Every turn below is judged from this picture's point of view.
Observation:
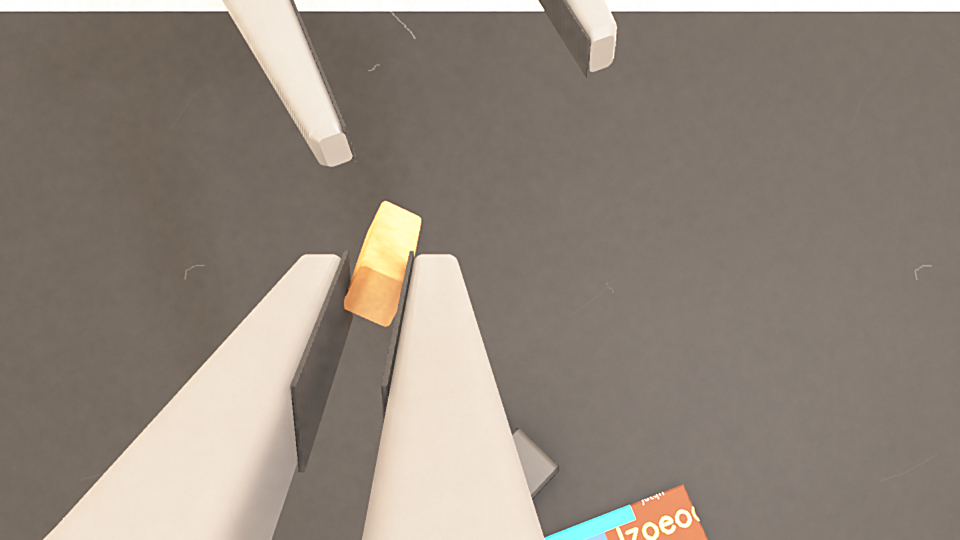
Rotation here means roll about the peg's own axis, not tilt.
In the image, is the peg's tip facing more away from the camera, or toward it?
away

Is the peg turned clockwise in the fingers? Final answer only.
yes
